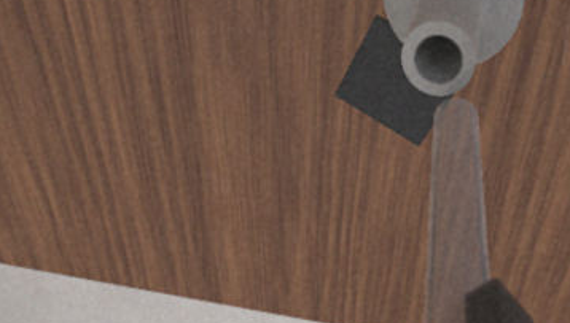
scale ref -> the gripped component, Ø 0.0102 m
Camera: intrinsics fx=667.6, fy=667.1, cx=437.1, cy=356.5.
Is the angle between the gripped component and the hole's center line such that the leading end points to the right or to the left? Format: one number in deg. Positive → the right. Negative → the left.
-4
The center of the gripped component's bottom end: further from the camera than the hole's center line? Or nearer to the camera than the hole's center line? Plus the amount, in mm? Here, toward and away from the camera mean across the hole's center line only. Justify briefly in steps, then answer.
Leading end at (456, 119), hole at (438, 60)
Gap along the axis ≈ 6.1 mm
Pushed straight in, it lands at (458, 106)
Its miss has a component of 41.3 px further from the camera
Scale that way ≈ 4.24 px/mm
Offset = 41.3 / 4.24 = 9.7 mm
Final answer: further, 9.7 mm
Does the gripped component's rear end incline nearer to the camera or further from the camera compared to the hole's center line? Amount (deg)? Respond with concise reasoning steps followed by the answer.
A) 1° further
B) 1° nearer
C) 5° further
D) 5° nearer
If it were straight, the gripped component would be seen about 28° from end-on
It's seen about 23° from end-on
Its rear end leans 28 - 23 = 5° nearer to the camera, so its leading end points further from the camera
Final answer: D
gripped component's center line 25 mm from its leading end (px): (456, 171)
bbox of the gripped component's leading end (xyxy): [433, 97, 478, 141]
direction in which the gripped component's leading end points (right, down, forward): [0.02, -0.68, 0.74]
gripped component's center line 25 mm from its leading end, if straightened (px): (445, 180)
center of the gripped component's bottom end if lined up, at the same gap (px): (435, 72)
